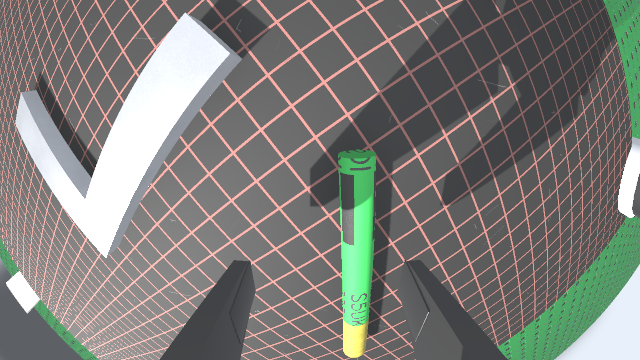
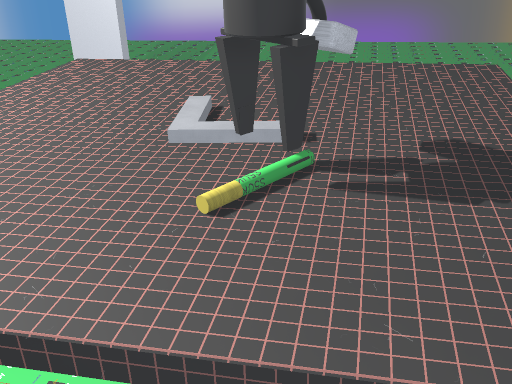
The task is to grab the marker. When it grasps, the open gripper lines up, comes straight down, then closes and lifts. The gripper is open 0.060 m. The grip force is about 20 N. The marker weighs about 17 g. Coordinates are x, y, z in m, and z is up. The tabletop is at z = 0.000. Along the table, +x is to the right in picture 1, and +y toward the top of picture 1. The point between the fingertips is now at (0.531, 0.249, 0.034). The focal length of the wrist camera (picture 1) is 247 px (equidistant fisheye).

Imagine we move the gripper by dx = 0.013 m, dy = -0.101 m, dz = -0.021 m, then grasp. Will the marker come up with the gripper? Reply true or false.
false

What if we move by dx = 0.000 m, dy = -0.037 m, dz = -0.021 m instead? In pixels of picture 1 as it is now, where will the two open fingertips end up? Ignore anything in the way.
(271, 300) and (378, 300)

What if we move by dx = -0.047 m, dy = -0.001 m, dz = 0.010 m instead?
(148, 281) and (282, 300)
